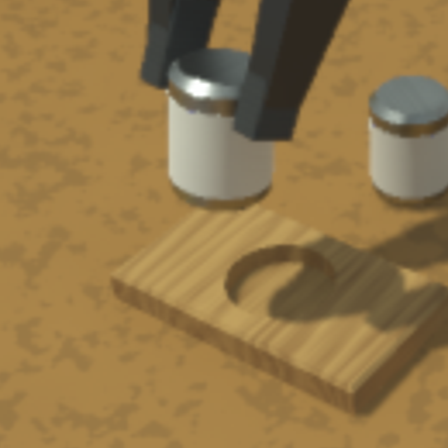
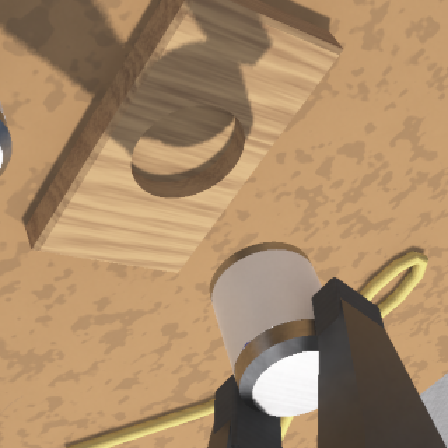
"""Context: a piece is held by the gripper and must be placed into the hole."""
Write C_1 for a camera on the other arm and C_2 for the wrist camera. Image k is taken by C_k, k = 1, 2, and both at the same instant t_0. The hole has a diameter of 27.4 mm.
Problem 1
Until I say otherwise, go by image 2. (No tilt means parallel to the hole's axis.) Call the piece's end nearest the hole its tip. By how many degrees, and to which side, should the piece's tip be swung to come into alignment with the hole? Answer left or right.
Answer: 5 degrees, left
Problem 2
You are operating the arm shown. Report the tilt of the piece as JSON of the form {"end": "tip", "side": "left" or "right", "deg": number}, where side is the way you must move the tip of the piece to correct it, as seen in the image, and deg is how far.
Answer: {"end": "tip", "side": "left", "deg": 5}
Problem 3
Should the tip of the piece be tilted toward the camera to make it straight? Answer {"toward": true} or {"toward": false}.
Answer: {"toward": true}
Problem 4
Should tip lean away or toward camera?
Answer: toward
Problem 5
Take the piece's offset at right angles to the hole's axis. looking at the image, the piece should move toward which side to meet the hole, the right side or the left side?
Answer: the left side
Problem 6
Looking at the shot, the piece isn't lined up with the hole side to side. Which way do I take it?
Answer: Left
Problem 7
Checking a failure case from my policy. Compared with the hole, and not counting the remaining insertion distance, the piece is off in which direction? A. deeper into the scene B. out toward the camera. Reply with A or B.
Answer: A
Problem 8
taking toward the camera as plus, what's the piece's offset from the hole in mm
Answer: -11.4 mm
